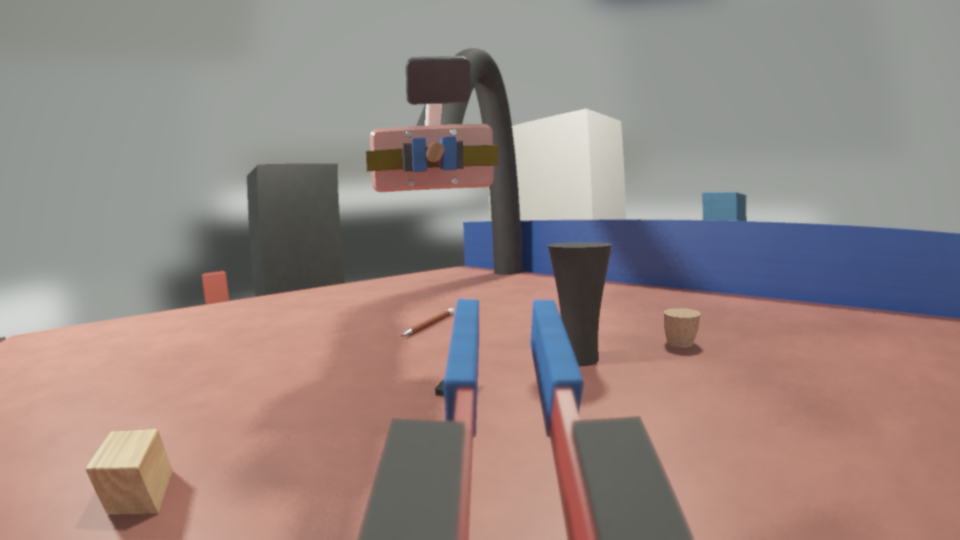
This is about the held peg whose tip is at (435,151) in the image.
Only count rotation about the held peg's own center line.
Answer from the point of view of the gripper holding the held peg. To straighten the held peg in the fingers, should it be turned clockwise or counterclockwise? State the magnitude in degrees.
clockwise, 25°

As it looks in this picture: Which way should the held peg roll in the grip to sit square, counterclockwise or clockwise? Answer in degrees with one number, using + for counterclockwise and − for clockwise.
25
